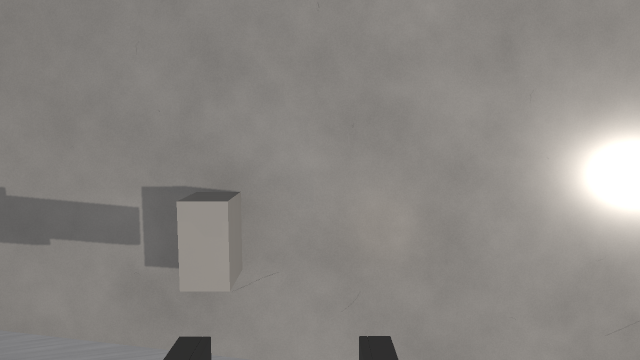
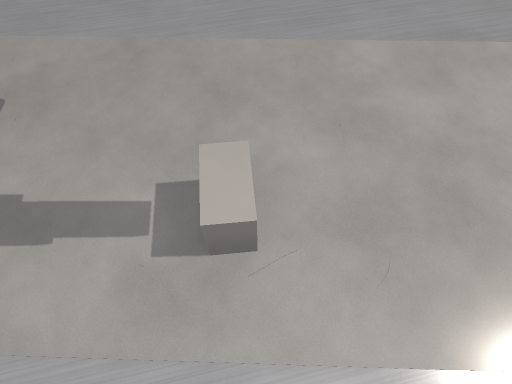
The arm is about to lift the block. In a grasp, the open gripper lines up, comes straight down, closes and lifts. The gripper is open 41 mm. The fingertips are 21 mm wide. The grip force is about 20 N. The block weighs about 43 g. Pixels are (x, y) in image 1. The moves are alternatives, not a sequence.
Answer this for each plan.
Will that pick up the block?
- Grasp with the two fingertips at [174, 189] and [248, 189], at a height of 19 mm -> Yes
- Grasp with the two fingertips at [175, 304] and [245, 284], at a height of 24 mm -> No
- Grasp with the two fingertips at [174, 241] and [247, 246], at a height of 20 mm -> Yes
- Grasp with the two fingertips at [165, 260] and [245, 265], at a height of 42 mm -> No
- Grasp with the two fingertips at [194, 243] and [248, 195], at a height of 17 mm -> No
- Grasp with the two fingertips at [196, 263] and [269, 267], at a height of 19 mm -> No
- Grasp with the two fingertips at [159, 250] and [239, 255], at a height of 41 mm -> No
